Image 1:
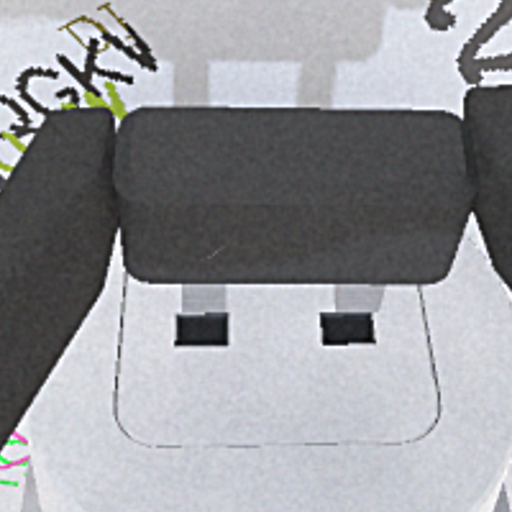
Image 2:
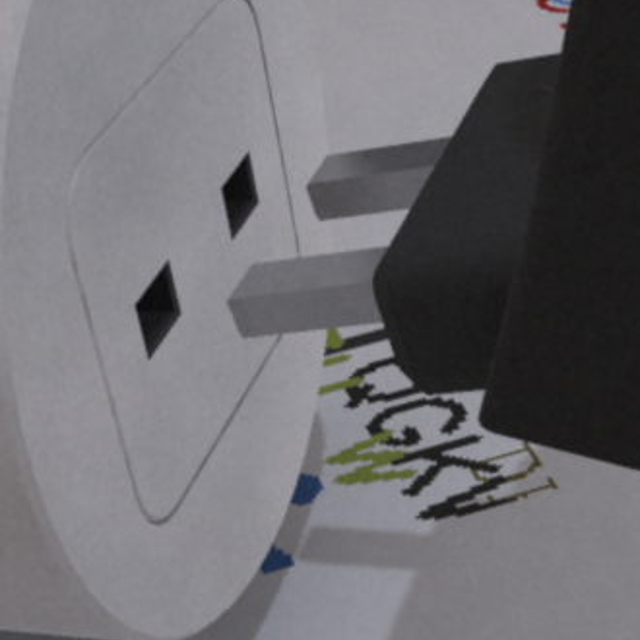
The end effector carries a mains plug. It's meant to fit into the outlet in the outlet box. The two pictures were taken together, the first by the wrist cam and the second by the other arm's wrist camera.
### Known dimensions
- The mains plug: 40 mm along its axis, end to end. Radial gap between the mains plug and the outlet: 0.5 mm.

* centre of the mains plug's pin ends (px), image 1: [280, 301]
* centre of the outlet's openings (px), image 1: [275, 328]
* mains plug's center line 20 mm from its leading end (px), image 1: [288, 230]
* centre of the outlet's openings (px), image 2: [201, 249]
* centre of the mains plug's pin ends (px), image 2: [282, 242]
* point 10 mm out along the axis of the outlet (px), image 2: [300, 253]
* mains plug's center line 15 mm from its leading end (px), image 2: [431, 222]
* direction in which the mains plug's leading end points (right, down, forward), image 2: [-0.93, 0.06, 0.35]
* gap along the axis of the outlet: 8.6 mm
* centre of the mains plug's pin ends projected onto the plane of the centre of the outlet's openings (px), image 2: [197, 239]
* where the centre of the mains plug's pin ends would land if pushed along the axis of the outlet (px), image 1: [277, 336]
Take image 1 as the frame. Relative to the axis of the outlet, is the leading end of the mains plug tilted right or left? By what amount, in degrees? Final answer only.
1 deg left
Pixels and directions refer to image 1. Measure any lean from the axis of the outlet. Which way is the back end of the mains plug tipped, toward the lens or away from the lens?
Toward the lens
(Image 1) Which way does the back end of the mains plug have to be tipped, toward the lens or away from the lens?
Away from the lens
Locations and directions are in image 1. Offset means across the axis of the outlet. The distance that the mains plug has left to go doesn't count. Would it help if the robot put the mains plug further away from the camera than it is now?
Yes
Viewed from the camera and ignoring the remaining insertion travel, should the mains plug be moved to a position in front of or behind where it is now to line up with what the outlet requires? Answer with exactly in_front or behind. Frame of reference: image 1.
behind
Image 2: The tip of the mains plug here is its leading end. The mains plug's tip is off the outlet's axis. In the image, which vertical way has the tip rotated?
Down
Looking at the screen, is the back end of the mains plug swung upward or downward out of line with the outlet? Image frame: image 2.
upward
